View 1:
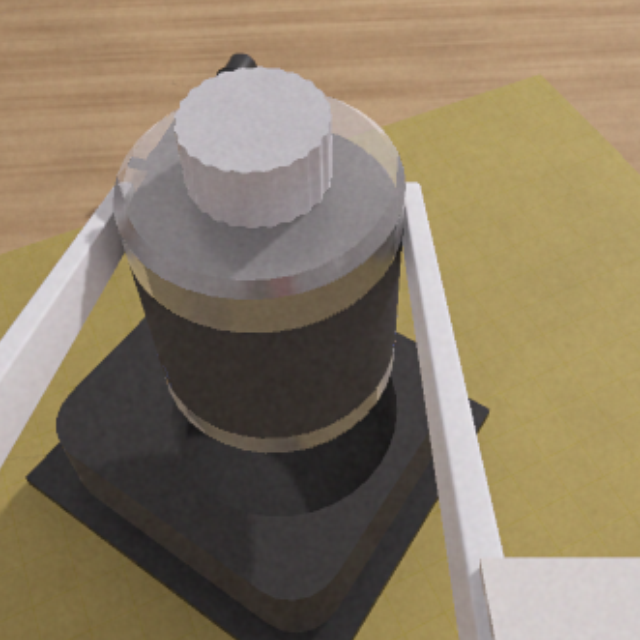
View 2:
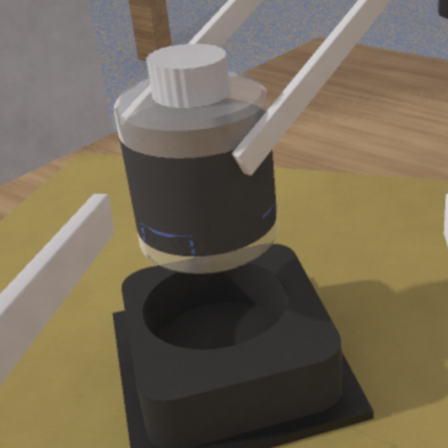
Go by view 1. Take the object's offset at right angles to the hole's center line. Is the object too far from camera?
No
